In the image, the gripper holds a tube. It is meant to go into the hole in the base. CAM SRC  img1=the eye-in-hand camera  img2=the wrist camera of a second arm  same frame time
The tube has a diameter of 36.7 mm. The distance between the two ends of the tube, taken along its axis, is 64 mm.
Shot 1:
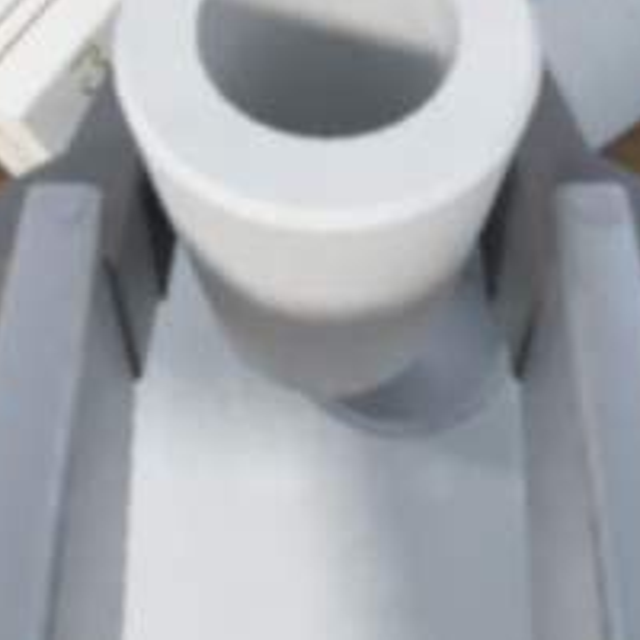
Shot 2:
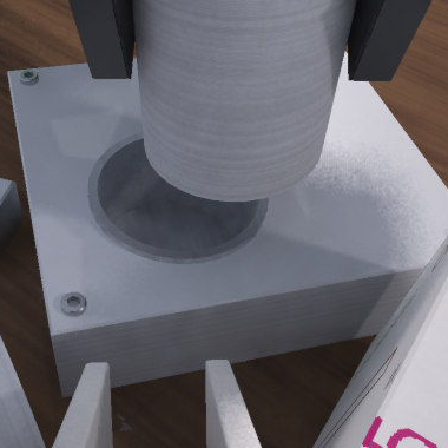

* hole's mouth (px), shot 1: [395, 303]
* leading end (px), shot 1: [327, 270]
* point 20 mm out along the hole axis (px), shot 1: [391, 263]
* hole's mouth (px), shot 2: [178, 187]
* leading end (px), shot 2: [232, 138]
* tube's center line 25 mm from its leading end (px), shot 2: [239, 23]
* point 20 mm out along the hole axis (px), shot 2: [186, 117]
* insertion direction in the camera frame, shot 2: [-0.05, 0.58, 0.81]
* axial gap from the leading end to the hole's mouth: 16.3 mm
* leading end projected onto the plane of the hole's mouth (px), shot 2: [220, 193]
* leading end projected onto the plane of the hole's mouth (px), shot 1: [337, 302]

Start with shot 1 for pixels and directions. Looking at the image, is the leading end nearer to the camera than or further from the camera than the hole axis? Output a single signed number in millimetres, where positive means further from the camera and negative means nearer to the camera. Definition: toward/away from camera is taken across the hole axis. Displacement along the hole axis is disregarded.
2.2

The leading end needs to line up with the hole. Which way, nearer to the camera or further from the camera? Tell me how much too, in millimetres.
nearer, 2.2 mm

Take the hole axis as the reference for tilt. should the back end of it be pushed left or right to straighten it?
left

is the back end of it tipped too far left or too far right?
right

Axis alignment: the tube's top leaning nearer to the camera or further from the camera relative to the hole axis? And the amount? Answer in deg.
nearer, 1°

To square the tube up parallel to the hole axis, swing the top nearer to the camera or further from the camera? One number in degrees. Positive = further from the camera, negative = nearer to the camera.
1

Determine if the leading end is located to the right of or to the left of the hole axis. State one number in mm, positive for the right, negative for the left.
-9.6

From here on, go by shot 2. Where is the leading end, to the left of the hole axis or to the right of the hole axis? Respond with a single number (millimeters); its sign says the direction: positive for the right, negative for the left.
9.9

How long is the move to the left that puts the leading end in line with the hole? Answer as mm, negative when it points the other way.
9.9
